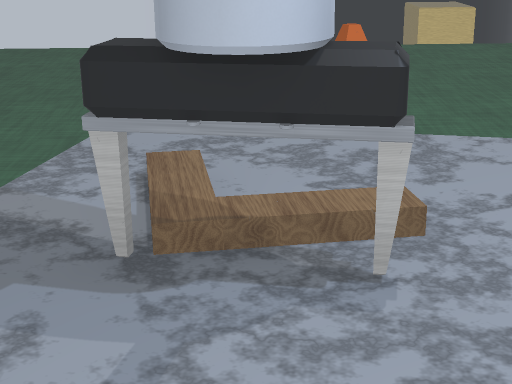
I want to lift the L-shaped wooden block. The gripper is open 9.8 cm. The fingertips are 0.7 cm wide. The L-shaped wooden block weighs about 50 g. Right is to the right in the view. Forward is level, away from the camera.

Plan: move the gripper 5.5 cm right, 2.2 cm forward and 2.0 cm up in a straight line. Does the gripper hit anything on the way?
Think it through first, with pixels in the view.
Path of the gripper's tip: (248, 262) to (381, 196)
Height above the table: 0.3 cm to 2.3 cm
After 1.0 cm, a finger hits the L-shaped wooden block at (151, 223).
Answer: Yes
